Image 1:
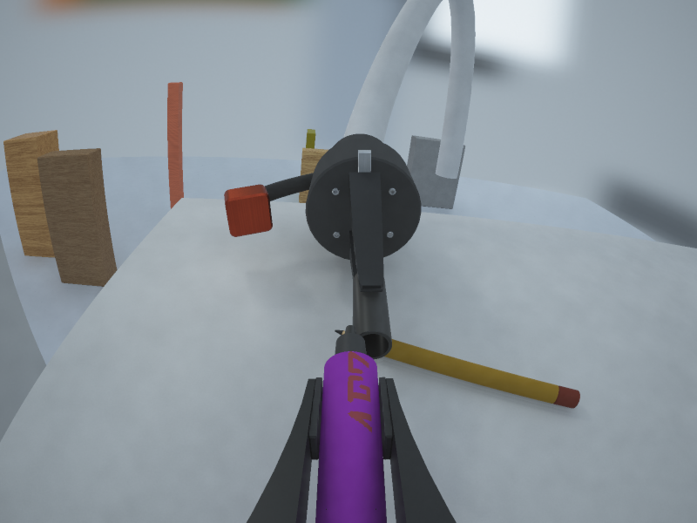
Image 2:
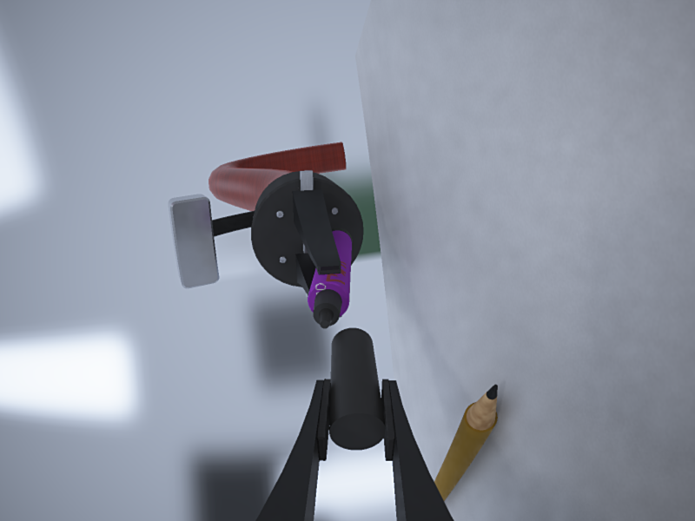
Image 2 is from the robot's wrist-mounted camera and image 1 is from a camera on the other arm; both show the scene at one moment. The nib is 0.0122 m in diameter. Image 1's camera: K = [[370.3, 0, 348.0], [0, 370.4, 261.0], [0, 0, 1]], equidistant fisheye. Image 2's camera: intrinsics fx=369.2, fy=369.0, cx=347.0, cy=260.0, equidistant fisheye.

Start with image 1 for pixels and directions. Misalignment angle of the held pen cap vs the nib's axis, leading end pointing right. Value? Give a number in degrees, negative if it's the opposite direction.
-1
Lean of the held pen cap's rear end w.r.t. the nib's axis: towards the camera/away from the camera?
Away
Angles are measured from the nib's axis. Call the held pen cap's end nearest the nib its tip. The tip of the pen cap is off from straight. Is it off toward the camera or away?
toward
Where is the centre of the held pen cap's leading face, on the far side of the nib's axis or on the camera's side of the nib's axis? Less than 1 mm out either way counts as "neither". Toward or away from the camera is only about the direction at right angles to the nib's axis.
Far side
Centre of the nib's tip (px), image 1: [350, 328]
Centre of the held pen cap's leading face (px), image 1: [372, 346]
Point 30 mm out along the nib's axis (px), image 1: [350, 283]
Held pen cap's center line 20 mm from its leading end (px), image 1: [370, 316]
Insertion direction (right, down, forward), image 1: [0.00, 0.54, -0.84]
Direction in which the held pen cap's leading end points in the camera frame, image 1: [-0.01, 0.50, -0.86]
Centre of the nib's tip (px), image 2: [324, 324]
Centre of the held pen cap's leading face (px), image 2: [352, 344]
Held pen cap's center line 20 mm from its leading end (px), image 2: [354, 375]
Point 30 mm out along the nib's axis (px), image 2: [317, 370]
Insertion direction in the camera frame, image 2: [0.02, -0.34, 0.94]
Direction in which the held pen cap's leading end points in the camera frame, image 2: [-0.02, -0.35, 0.94]
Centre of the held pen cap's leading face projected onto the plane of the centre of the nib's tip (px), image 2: [352, 344]
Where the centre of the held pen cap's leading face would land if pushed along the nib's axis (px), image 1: [372, 347]
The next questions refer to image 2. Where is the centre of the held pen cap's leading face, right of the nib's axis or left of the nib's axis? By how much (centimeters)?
1.2 cm right
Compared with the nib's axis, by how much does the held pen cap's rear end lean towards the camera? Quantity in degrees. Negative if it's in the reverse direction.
0
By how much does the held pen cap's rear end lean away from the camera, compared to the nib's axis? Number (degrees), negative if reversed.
0
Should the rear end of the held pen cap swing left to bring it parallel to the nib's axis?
Yes
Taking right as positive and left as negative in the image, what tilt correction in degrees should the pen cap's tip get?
3°
